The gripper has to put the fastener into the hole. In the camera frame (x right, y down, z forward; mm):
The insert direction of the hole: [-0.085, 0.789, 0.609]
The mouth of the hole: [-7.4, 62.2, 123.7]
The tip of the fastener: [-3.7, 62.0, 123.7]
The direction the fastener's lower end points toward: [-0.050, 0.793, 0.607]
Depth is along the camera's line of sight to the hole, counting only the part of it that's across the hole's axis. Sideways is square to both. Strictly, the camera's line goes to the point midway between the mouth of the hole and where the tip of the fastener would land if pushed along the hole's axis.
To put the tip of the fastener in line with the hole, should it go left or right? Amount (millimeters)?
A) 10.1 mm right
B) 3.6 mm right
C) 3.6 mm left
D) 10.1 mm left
C
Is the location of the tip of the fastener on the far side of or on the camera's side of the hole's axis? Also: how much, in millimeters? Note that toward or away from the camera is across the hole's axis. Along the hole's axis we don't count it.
far side, 0.5 mm
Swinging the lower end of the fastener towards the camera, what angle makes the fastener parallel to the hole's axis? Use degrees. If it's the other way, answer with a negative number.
0
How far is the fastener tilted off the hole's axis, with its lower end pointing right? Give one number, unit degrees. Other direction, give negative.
+2
